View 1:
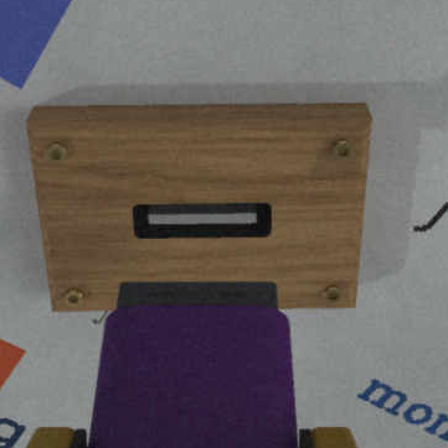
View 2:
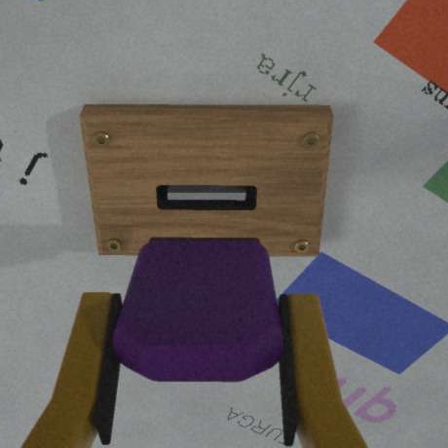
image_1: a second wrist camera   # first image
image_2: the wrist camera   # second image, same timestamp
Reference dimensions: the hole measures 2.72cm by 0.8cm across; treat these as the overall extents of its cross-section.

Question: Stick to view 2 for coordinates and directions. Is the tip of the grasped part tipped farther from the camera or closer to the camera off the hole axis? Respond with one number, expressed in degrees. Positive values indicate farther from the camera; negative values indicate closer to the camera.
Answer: 14.1
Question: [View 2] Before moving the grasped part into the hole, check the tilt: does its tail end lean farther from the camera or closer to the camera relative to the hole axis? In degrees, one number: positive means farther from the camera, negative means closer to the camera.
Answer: -14.1
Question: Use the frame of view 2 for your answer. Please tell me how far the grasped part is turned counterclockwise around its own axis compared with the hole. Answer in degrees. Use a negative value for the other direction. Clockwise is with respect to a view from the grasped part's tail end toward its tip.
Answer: -0.3
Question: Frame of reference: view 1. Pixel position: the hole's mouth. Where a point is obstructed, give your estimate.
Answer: [202, 221]
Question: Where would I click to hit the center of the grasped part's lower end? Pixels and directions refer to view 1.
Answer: [198, 294]
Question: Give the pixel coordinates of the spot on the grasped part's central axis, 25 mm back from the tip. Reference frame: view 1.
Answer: [194, 428]
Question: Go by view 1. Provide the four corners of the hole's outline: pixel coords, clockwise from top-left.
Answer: [131, 204], [272, 202], [271, 237], [134, 238]
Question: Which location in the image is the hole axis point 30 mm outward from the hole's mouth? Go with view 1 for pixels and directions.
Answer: [199, 318]
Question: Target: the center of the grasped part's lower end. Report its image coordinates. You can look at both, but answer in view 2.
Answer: [204, 251]
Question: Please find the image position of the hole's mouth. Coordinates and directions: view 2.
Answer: [206, 197]
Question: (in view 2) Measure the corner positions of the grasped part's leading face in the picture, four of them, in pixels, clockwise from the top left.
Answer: [148, 236], [260, 237], [259, 265], [149, 264]
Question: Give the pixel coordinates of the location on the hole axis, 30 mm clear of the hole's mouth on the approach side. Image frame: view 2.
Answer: [202, 267]
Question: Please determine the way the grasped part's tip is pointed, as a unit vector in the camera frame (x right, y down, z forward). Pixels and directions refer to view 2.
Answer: [0.01, -0.34, 0.94]
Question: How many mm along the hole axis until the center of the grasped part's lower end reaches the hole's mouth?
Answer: 23.8 mm
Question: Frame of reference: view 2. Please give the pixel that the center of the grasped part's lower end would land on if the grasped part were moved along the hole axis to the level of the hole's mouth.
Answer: [207, 198]
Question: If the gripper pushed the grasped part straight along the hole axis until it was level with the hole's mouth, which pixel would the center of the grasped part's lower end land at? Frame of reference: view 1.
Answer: [201, 220]
